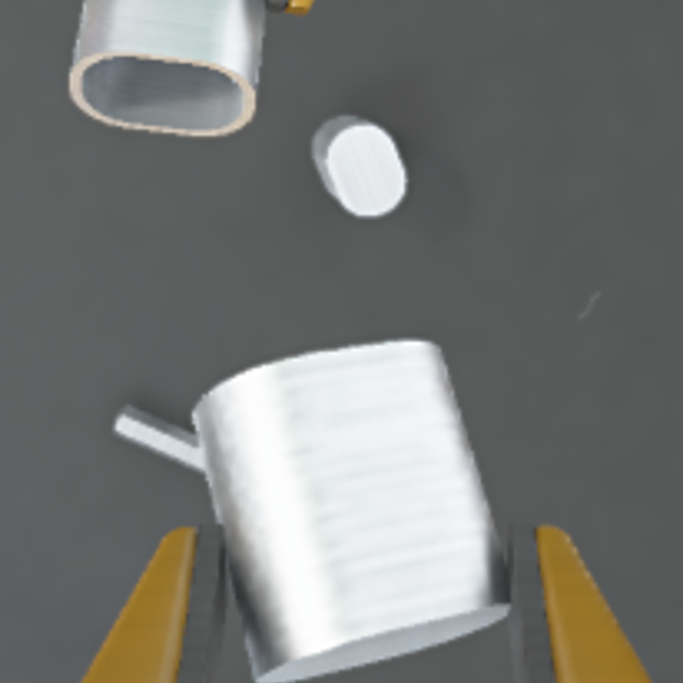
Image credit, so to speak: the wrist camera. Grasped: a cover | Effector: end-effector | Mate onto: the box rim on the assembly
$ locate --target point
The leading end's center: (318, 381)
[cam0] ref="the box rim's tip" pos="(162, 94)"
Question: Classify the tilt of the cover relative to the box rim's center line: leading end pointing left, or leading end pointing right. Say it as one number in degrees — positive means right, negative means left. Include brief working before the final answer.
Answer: Leading end at (318, 381)
20 mm back along its center line: (378, 603)
If it were straight, that would be at (302, 601)
The difference has a component of 79.0 px right
At about 11.97 px/mm, that's 79.0 / 11.97 = 6.6 mm
Its back end leans asin(6.6 / 20) = 19° that way, so its leading end points left
Answer: -19
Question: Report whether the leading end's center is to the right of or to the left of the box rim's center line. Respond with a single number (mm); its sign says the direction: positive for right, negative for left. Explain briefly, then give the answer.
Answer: Leading end at (318, 381), box rim at (162, 94)
Gap along the axis ≈ 31.0 mm
Pushed straight on, it lands at (337, 102)
Its miss has a component of 174.7 px right
Scale that way ≈ 9.99 px/mm
Offset = 174.7 / 9.99 = 17.5 mm
Answer: 17.5
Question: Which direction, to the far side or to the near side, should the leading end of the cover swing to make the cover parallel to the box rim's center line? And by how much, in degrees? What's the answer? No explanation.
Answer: far side, 9°
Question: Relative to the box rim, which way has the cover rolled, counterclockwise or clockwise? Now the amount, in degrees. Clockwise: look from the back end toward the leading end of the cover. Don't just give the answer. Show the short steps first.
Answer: Across its leading end, its midline runs from (198, 399) to (429, 364)
Matched to the box rim, that would run from (192, 409) to (438, 354)
So it's rolled about 13° clockwise
Answer: clockwise, 13°
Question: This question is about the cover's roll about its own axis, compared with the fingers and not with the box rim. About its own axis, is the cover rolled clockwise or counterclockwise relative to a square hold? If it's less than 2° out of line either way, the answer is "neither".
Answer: clockwise
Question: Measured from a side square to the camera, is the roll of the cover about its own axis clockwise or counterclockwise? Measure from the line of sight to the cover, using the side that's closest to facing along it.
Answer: clockwise
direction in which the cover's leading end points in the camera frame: [-0.27, -0.87, 0.40]
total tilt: 21°
